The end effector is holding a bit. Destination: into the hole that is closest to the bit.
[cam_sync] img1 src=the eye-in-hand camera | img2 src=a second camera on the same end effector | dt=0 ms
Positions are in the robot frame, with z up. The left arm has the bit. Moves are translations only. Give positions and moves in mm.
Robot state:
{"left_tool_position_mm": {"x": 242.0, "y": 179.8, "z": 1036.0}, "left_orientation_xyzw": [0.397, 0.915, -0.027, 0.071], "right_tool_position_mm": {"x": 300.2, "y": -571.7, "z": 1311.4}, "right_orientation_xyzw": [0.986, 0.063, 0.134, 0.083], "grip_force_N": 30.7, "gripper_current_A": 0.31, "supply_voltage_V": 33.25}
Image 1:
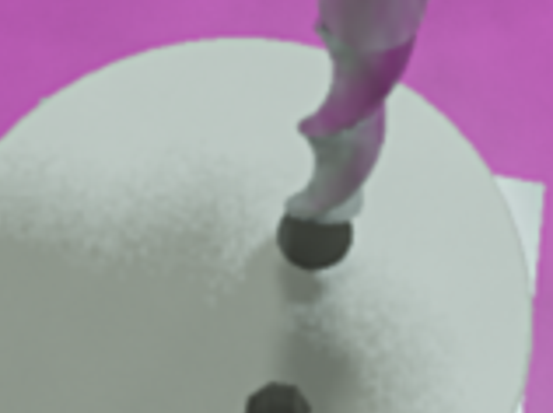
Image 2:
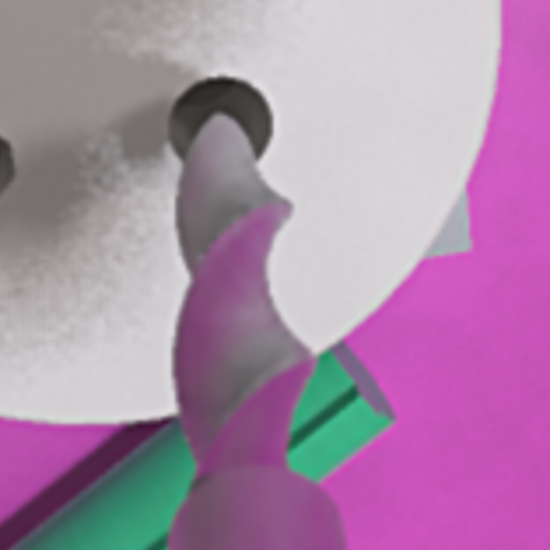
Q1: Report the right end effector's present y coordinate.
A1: -571.7 mm
